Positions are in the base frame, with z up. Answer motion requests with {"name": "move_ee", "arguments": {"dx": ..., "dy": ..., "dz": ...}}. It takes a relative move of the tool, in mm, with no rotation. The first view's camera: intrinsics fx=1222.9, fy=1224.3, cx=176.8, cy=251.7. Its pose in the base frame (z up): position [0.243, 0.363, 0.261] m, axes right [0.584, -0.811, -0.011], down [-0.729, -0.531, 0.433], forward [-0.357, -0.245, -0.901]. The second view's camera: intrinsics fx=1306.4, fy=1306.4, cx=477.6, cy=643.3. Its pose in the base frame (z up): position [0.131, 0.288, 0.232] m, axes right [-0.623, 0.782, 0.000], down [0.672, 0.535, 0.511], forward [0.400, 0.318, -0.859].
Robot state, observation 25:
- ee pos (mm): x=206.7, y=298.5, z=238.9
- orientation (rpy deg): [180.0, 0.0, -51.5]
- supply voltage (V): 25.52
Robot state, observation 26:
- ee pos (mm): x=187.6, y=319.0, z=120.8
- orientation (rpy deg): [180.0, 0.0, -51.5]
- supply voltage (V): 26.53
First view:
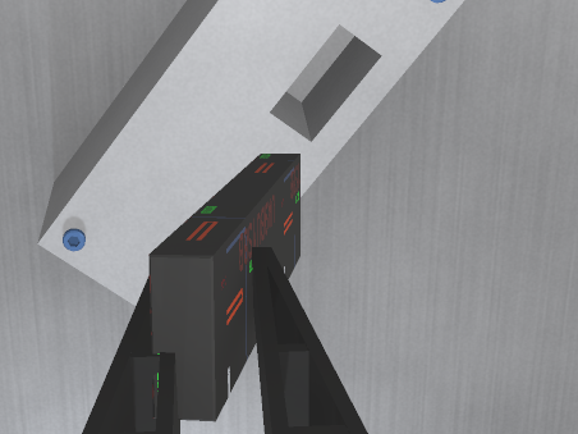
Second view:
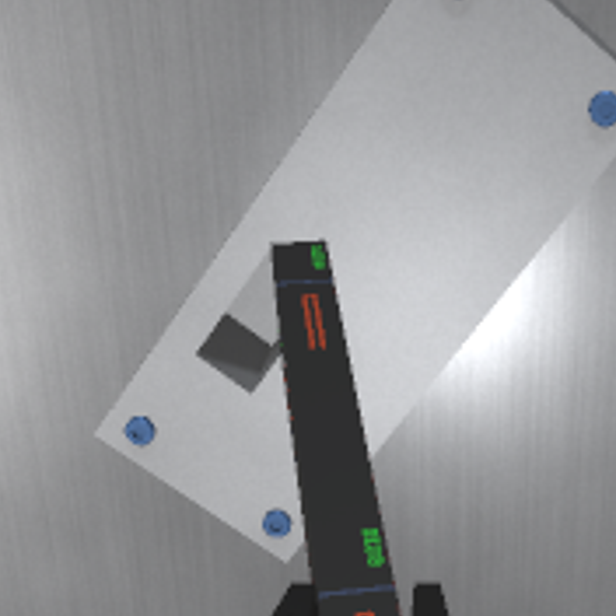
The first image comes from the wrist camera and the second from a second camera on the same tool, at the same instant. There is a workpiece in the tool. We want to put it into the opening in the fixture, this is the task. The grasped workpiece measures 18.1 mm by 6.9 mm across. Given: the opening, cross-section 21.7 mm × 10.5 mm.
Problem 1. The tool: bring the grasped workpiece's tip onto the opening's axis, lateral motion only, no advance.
{"name": "move_ee", "arguments": {"dx": 15.6, "dy": -1.3, "dz": 0.0}}

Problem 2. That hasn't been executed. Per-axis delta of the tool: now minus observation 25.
x=-19.1, y=20.5, z=-118.1

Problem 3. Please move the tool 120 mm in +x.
{"name": "move_ee", "arguments": {"dx": 120.0, "dy": 0.0, "dz": 0.0}}

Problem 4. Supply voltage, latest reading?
26.53 V
